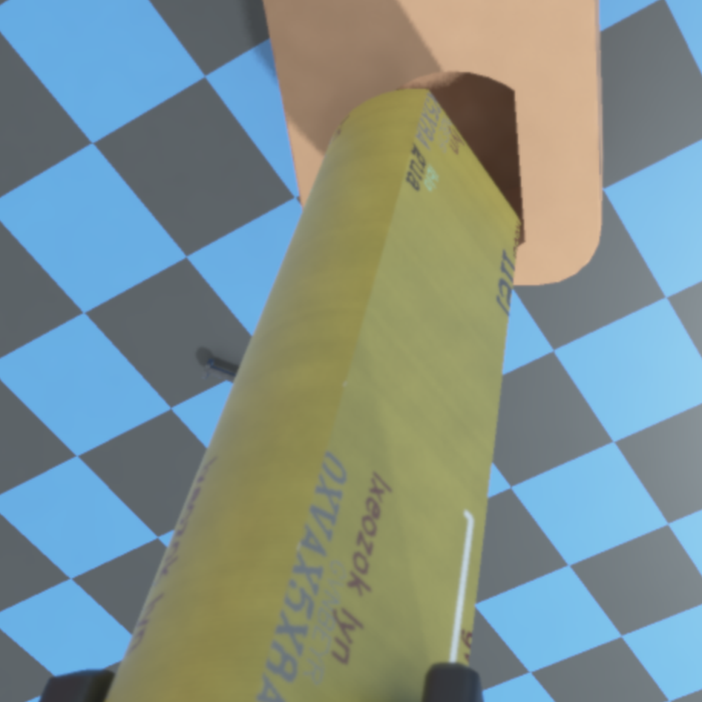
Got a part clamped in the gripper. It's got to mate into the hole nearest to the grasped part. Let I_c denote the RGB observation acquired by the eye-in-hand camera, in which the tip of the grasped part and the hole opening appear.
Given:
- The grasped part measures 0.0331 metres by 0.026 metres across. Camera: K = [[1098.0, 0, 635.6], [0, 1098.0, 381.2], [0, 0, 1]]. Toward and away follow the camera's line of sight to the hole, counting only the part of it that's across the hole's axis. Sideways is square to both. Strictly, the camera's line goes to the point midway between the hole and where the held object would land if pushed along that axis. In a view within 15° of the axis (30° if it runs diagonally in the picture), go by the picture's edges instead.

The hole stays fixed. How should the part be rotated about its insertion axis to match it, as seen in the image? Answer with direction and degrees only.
clockwise 27 degrees
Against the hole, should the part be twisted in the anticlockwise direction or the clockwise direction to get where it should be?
clockwise
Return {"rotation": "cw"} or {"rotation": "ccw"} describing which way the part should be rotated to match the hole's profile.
{"rotation": "cw"}
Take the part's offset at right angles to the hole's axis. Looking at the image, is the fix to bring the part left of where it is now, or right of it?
The fix is to bring it right.
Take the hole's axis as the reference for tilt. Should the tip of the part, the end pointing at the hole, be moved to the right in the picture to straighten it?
Yes
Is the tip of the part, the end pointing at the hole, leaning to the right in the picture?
No
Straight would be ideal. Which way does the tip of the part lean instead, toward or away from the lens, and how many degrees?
Toward the lens, 8°
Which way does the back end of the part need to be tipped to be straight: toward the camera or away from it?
The back end needs to be tipped toward the camera.
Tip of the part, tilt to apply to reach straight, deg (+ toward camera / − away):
-8°
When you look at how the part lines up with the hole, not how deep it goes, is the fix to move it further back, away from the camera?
Yes
